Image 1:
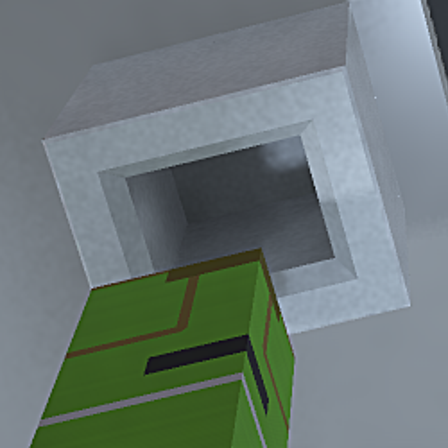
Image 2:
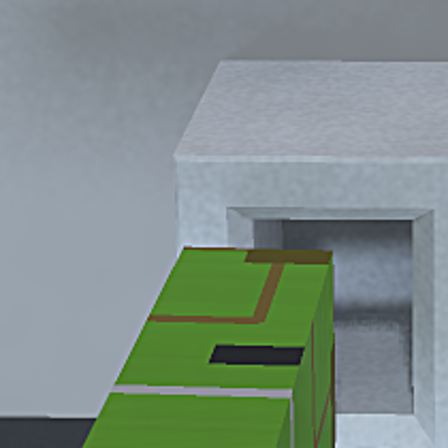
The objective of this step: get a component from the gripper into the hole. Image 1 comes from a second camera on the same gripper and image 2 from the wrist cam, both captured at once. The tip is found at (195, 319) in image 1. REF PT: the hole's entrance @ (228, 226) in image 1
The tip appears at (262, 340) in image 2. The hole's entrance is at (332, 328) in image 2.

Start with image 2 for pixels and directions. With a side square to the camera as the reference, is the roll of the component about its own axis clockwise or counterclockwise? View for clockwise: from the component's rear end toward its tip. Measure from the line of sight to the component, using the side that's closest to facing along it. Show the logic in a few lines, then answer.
Across its tip, its midline runs from (197, 338) to (326, 341)
Square to the camera, that would run from (200, 319) to (323, 361)
So it's rolled about 19° counterclockwise
Answer: counterclockwise

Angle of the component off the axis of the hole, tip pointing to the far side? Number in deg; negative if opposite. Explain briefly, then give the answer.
If it were straight, the component would be seen about 29° from end-on
It's seen about 30° from end-on
Its rear end leans 30 - 29 = 1° to the far side, so its tip points to the near side
Answer: -1

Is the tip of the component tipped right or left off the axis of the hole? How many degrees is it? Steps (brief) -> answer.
Tip at (262, 340)
10 mm back along its center line: (238, 408)
If it were straight, that would be at (243, 408)
The difference has a component of 4.8 px left
At about 13.95 px/mm, that's 4.8 / 13.95 = 0.3 mm
Its rear end leans asin(0.3 / 10) = 2° that way, so its tip points right
Answer: 2° right

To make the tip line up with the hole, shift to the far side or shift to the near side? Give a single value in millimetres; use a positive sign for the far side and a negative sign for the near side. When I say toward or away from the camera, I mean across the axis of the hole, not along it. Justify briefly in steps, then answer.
Image 2: tip at (262, 340), hole at (332, 328)
Image 1: tip at (195, 319), hole at (228, 226)
Let g be the gap along the axis, d the offset away from image 2's camera, and s the offset to the right in image 2
s ≈ -5.3 mm
In image 2 it looks 1.8 mm out along the axis: 0.47 g + 0.88 d + 0.04 s = 1.8
In image 1 it looks 8.9 mm out along the axis: 0.42 g - 0.24 d - 0.88 s = 8.9
Solving: g = 8.7 mm, d = -2.4 mm
Answer: 2.4
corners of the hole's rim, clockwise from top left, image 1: (121, 185), (299, 141), (334, 266), (160, 307)
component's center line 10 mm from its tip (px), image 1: (181, 379)
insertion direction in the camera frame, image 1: [-0.01, -0.22, 0.98]
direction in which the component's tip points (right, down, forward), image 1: [-0.01, -0.25, 0.97]
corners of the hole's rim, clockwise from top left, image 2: (249, 228), (411, 229), (412, 426), (254, 424)
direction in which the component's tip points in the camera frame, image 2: [0.06, -0.20, 0.98]
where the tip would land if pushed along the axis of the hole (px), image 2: (276, 288)
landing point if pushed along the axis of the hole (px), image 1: (206, 276)

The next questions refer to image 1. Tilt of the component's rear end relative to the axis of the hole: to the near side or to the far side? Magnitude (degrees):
2° to the far side

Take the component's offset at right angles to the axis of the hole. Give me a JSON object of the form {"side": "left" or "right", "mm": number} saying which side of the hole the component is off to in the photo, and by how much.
{"side": "left", "mm": 0.9}

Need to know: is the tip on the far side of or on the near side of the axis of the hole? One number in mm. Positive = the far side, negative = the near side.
5.8

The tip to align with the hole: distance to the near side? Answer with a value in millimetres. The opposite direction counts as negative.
5.8
